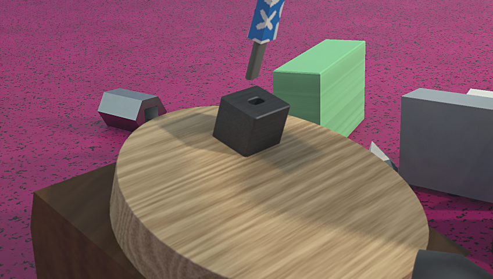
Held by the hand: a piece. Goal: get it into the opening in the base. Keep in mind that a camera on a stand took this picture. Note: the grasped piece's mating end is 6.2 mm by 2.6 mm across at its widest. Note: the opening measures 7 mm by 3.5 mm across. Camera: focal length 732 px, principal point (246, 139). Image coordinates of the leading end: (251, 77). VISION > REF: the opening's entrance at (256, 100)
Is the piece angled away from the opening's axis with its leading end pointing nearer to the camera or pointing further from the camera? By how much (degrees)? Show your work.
Leading end at (251, 77)
20 mm back along its center line: (265, 23)
If it were straight, that would be at (265, 23)
The difference has a component of 0.0 px nearer to the camera
At about 1.06 px/mm, that's 0.0 / 1.06 = 0.0 mm
Its back end leans asin(0.0 / 20) = 0° that way
Answer: 0°

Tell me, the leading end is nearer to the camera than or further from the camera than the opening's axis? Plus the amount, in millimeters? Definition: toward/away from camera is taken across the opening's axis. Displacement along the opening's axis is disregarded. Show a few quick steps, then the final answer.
Leading end at (251, 77), opening at (256, 100)
Gap along the axis ≈ 6.9 mm
Pushed straight in, it lands at (247, 94)
Its miss has a component of 3.5 px further from the camera
Scale that way ≈ 1.27 px/mm
Offset = 3.5 / 1.27 = 2.8 mm
Answer: Further, 2.8 mm

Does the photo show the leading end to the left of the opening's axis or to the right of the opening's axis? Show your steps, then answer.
Leading end at (251, 77), opening at (256, 100)
Gap along the axis ≈ 6.9 mm
Pushed straight in, it lands at (247, 94)
Its miss has a component of 10.4 px to the left
Scale that way ≈ 2.88 px/mm
Offset = 10.4 / 2.88 = 3.6 mm
Answer: Left

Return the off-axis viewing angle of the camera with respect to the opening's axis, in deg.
64°

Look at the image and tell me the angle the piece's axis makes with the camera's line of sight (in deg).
66°

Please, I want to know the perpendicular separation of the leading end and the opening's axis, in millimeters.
4.5 mm
